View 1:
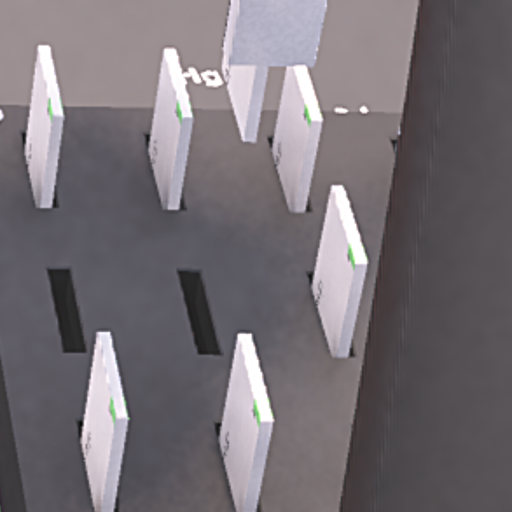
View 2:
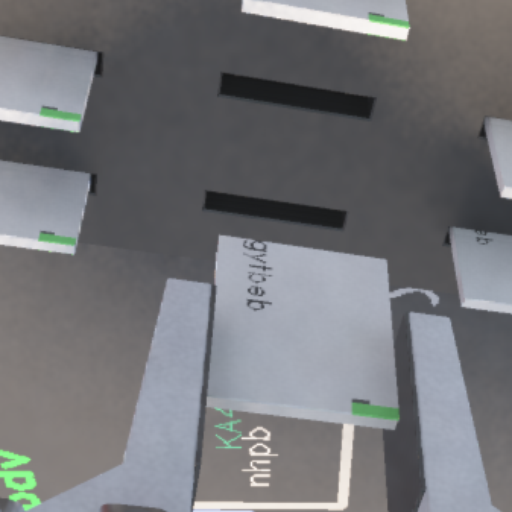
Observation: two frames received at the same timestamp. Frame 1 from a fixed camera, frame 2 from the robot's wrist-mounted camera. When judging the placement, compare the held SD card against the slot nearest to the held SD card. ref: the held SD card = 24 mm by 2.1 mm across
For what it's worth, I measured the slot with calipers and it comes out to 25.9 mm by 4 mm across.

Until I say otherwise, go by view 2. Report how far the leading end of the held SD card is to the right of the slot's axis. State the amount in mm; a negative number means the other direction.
+0.5
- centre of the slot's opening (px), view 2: [297, 97]
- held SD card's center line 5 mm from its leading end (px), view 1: [242, 79]
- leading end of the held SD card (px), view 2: [302, 252]
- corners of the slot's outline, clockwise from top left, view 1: [178, 269], [200, 269], [221, 354], [198, 353]
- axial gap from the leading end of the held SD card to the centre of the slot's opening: 43.1 mm
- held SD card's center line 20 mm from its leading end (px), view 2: [302, 347]
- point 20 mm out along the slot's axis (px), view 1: [215, 217]
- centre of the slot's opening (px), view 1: [199, 311]
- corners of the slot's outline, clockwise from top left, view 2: [222, 73], [374, 99], [369, 119], [219, 95]
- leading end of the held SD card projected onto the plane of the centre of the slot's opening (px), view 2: [300, 95]
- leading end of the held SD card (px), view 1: [238, 105]
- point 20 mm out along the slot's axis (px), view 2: [298, 163]
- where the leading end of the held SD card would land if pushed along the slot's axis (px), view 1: [202, 312]
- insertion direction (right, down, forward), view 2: [-0.04, -0.71, 0.70]

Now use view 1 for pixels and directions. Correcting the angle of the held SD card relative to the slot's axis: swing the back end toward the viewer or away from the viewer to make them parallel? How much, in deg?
1° toward
